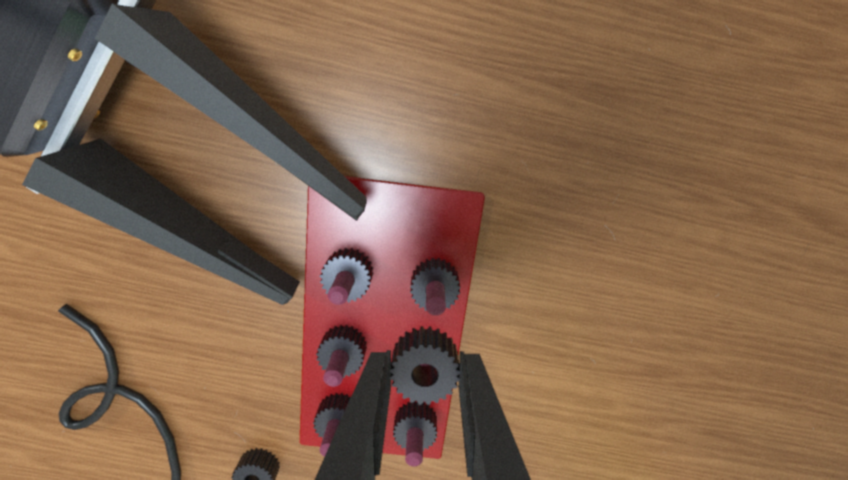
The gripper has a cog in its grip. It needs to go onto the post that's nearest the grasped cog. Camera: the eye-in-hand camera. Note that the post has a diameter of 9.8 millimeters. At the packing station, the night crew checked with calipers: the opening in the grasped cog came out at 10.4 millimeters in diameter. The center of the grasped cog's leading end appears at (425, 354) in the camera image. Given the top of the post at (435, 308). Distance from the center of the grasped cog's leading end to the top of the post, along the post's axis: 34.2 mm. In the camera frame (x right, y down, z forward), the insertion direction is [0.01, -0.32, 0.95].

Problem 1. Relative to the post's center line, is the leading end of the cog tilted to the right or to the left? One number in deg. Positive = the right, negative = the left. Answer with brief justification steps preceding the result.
Leading end at (425, 354)
10 mm back along its center line: (425, 369)
If it were straight, that would be at (425, 369)
The difference has a component of 0.0 px to the left
At about 2.63 px/mm, that's 0.0 / 2.63 = 0.0 mm
Its tail end leans asin(0.0 / 10) = 0° that way
Final answer: 0
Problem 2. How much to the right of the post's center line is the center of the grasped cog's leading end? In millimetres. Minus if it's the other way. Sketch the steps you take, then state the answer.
Leading end at (425, 354), post at (435, 308)
Gap along the axis ≈ 34.2 mm
Pushed straight on, it lands at (425, 313)
Its miss has a component of 10.0 px to the left
Scale that way ≈ 2.1 px/mm
Offset = 10.0 / 2.1 = 4.8 mm
Final answer: -4.8
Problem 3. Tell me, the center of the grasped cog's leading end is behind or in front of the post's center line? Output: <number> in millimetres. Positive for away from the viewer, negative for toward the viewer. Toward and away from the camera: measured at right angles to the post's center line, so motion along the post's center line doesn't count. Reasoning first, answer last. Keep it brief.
Leading end at (425, 354), post at (435, 308)
Gap along the axis ≈ 34.2 mm
Pushed straight on, it lands at (425, 313)
Its miss has a component of 5.4 px away from the viewer
Scale that way ≈ 1.88 px/mm
Offset = 5.4 / 1.88 = 2.9 mm
Final answer: 2.9
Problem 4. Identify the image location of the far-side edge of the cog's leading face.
(425, 379)
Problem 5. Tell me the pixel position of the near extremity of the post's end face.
(435, 303)
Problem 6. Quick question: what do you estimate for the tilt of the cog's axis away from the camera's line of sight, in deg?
33 degrees
